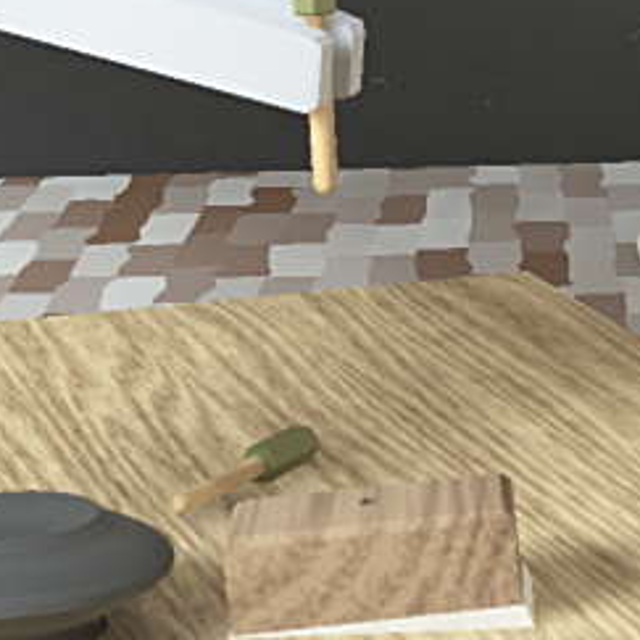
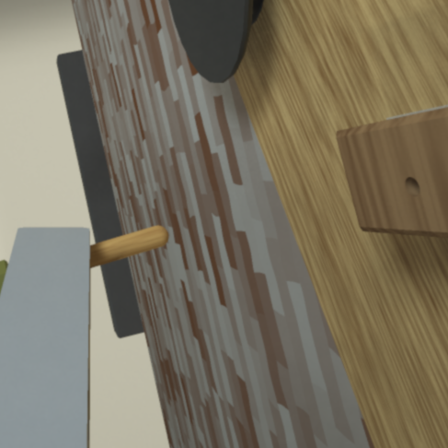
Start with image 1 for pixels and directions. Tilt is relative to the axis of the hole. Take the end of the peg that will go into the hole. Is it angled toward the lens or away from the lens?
Toward the lens
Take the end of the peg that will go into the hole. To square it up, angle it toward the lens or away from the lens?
Away from the lens
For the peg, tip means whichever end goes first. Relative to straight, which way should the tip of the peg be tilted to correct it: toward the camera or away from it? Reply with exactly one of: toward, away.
away
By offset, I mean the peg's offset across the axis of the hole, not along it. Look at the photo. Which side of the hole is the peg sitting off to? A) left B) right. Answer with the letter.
A
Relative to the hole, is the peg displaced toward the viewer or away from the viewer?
Toward the viewer
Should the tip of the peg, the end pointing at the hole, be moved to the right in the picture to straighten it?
Yes
